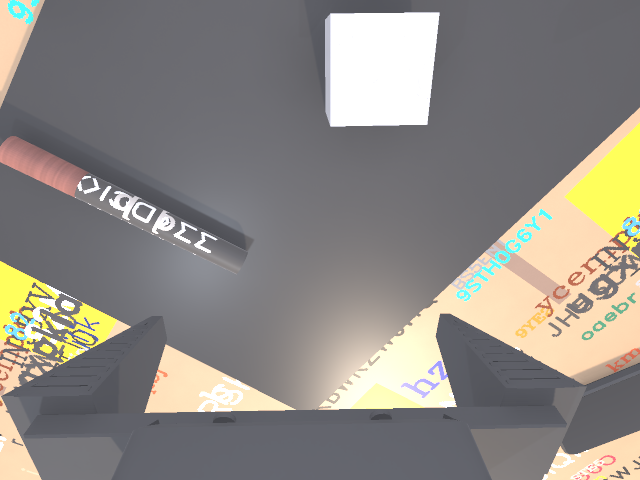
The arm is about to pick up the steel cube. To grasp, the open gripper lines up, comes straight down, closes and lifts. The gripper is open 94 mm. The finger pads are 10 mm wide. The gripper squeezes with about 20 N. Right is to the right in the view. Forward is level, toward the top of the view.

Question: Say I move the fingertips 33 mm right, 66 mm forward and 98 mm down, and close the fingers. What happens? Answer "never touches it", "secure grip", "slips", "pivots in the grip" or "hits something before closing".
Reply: secure grip

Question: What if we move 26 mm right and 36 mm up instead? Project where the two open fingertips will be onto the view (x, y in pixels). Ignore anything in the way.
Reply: (221, 414) and (572, 407)

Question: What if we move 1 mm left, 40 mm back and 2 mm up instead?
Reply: (180, 414) and (423, 409)

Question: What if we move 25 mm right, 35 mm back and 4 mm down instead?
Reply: (249, 390) and (485, 386)

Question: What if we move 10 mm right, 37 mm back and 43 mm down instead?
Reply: (227, 331) and (420, 329)

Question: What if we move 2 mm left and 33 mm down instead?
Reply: (186, 276) and (410, 275)

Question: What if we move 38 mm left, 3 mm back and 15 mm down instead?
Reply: (76, 312) and (327, 310)

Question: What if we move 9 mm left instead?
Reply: (138, 328) and (412, 325)
